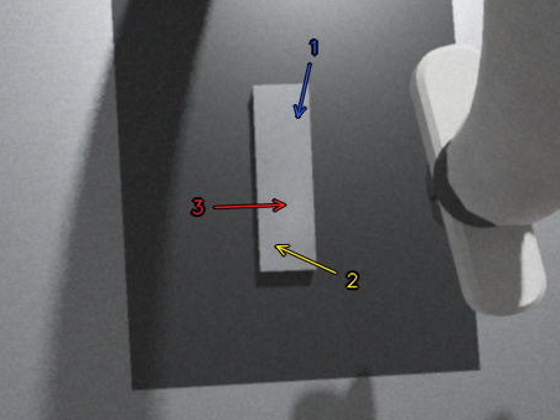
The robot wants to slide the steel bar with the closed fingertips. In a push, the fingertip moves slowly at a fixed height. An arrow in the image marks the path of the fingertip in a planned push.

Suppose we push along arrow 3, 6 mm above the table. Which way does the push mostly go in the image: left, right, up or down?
right

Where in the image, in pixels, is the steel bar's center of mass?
(283, 178)

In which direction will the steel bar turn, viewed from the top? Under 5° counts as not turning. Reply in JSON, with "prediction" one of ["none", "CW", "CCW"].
{"prediction": "CCW"}
